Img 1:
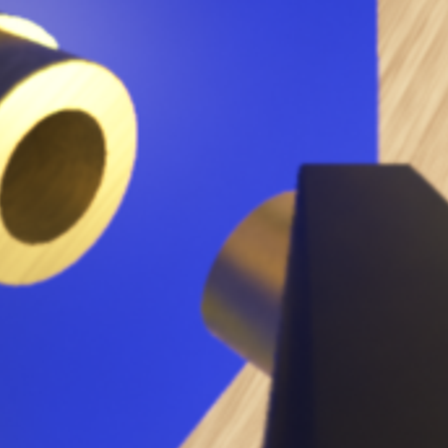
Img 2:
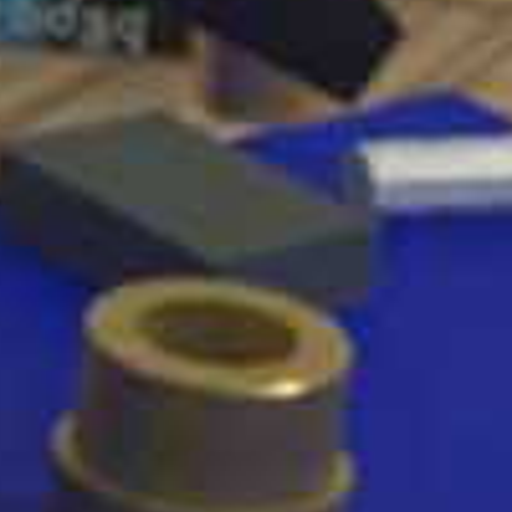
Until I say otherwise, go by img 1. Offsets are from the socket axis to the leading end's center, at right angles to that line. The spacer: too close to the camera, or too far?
Too far
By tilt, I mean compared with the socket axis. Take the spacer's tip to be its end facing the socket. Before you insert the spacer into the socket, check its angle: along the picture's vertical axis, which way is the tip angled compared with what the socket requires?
Up
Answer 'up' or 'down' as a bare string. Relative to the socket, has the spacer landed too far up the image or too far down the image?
up
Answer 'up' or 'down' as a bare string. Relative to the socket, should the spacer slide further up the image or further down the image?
down
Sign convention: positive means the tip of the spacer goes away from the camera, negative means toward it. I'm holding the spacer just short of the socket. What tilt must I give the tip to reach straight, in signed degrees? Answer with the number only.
-6
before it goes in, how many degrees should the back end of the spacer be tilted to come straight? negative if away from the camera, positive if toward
-6°
